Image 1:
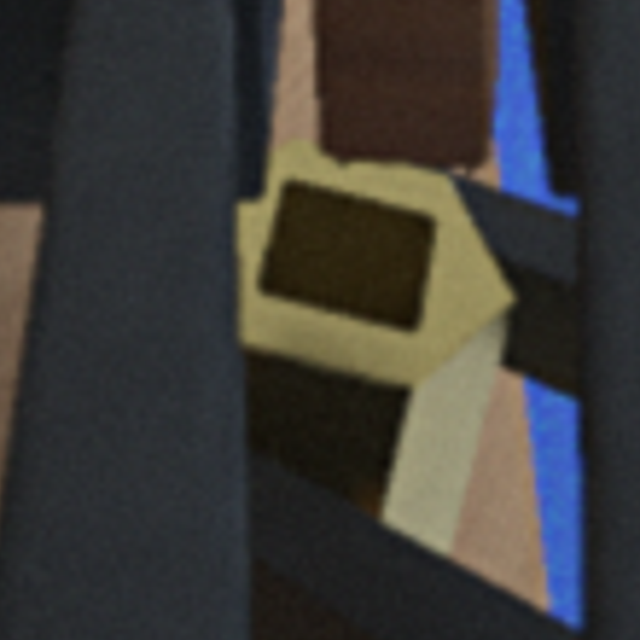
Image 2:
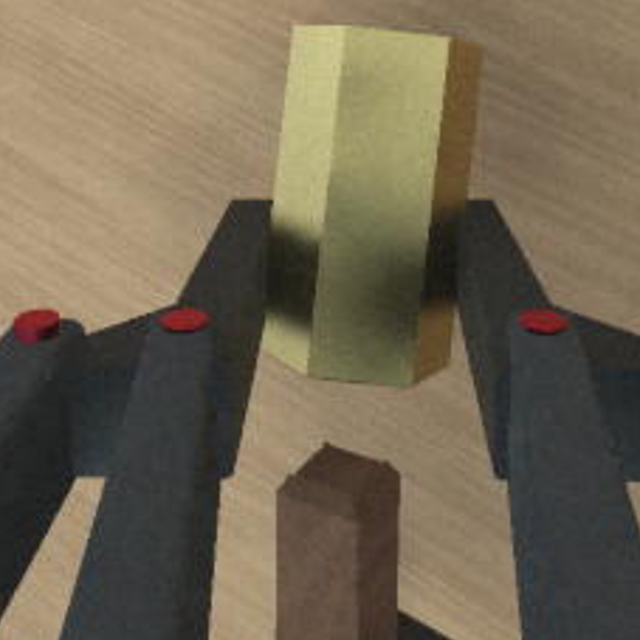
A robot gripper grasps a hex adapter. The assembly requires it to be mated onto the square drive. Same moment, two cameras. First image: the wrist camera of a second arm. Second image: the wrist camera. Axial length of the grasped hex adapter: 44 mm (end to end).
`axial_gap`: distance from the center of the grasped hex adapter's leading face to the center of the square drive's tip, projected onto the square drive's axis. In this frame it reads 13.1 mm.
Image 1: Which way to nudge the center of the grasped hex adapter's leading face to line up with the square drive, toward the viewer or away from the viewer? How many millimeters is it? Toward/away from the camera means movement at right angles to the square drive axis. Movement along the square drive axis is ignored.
1.9 mm toward
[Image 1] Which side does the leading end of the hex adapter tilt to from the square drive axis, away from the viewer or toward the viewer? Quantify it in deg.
2° toward
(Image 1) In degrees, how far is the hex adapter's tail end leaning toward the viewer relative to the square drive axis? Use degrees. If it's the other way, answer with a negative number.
-2
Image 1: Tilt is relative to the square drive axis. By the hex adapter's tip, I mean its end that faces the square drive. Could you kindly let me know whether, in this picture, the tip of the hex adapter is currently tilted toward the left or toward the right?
The tip is tilted toward the right.
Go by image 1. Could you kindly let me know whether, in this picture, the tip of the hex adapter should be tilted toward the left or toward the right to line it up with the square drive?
The tip should be tilted toward the left.
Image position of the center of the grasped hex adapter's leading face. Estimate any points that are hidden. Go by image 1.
(349, 252)
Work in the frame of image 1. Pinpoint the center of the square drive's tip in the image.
(412, 127)
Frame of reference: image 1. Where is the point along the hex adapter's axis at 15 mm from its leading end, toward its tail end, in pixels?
(317, 398)
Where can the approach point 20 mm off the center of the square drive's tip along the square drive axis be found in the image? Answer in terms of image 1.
(418, 340)
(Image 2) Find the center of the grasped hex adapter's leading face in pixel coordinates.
(353, 357)
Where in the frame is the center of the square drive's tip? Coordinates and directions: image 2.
(339, 468)
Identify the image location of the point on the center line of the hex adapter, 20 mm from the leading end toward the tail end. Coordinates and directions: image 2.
(369, 211)
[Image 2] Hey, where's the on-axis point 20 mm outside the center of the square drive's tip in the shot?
(341, 326)
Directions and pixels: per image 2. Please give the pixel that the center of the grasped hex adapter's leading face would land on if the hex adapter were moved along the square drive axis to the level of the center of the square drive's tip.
(351, 446)
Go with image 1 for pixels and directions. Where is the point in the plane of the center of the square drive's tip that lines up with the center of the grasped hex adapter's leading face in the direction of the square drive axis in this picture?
(343, 113)
